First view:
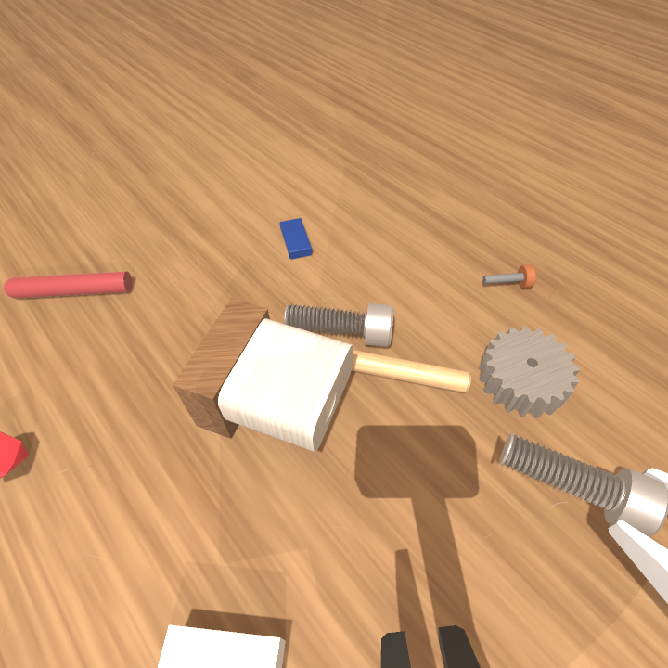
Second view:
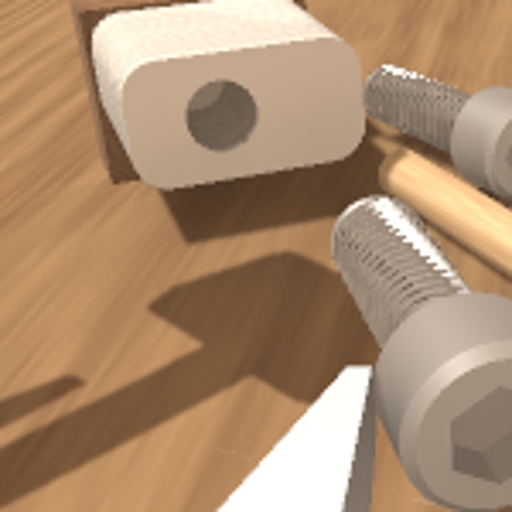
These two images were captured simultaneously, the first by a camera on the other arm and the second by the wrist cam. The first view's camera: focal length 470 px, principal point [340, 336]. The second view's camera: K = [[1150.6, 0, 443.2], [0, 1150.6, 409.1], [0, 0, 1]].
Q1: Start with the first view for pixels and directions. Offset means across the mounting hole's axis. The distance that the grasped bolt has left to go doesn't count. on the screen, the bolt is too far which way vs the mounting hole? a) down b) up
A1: b
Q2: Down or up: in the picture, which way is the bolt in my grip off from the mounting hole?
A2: up
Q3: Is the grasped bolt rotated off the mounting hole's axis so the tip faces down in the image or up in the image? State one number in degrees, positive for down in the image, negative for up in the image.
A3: -4.5
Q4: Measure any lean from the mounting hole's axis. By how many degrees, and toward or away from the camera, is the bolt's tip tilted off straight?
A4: 2.5 degrees, away from the camera.
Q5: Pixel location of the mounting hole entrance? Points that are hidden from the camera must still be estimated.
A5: [330, 407]
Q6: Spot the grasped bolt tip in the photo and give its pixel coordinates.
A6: [505, 448]
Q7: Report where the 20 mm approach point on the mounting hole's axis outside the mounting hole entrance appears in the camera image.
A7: [368, 420]
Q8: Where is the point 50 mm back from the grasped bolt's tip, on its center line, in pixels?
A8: [620, 496]
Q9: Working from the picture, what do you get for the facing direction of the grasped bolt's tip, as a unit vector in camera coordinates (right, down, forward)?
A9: [-0.90, -0.35, 0.26]
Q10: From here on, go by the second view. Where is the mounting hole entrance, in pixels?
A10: [222, 116]
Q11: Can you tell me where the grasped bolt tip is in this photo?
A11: [375, 238]
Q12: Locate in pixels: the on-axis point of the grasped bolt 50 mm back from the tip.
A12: [466, 382]
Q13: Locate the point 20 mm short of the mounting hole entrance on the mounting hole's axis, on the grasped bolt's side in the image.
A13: [243, 143]
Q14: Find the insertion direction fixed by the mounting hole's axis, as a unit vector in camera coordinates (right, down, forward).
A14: [-0.37, -0.49, 0.79]
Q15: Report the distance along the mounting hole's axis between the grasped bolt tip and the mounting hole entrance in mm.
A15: 83.2 mm
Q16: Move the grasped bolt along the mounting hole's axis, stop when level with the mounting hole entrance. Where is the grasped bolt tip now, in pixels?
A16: [254, 102]
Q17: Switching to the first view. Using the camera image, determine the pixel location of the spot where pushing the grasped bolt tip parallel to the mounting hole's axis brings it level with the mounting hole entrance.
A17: [335, 392]
